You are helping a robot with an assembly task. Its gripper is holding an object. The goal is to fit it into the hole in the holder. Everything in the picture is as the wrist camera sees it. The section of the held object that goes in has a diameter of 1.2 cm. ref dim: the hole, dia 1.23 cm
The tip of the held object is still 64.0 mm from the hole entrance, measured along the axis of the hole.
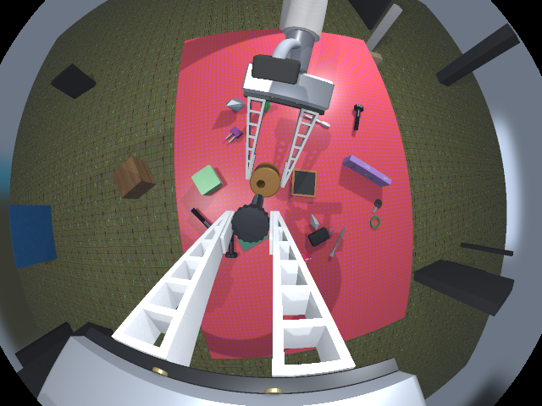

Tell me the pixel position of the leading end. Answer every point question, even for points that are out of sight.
(258, 198)

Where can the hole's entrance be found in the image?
(260, 184)

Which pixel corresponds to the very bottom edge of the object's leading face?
(258, 203)

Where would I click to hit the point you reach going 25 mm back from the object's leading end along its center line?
(256, 205)

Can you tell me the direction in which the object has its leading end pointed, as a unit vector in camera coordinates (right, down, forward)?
[0.03, -0.29, 0.96]

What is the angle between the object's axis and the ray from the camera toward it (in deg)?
16

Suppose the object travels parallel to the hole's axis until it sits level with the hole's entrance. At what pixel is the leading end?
(262, 184)

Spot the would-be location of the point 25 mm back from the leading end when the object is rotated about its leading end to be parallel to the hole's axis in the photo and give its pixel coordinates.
(256, 206)
